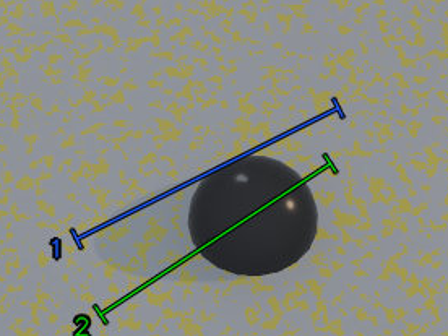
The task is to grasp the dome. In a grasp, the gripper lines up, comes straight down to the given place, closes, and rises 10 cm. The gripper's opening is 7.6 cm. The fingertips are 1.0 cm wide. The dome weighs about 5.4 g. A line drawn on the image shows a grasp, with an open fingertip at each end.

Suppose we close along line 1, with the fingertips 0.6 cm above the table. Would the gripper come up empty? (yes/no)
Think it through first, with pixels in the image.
Open fingertips: (76, 239) and (338, 108)
Way in: clear.
The fingers overlap it by 0.7 cm from their tips.
They meet a corner or a slope.
That's too steep for friction to hold.
Answer: yes
